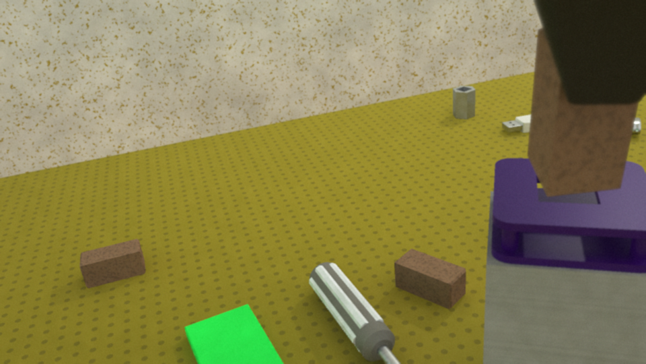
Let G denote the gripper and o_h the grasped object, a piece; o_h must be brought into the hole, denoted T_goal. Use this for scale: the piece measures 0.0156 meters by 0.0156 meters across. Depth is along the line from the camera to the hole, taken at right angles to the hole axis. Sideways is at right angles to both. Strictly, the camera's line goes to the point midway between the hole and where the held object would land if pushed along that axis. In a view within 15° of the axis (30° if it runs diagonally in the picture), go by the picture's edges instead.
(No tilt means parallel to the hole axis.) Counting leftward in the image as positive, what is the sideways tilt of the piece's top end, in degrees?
-2°
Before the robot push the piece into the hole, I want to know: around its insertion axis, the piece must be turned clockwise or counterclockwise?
Clockwise
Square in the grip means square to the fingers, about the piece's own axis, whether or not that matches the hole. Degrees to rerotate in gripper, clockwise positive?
+15°
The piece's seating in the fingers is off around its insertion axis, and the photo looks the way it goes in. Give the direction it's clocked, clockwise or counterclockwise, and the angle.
counterclockwise, 15°
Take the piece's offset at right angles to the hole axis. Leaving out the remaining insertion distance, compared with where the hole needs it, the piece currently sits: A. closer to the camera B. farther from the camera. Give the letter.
A
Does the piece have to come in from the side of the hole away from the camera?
No
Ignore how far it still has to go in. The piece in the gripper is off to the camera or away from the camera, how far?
To the camera, 49.4 mm.
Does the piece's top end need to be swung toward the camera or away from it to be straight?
The top end needs to be swung away from the camera.
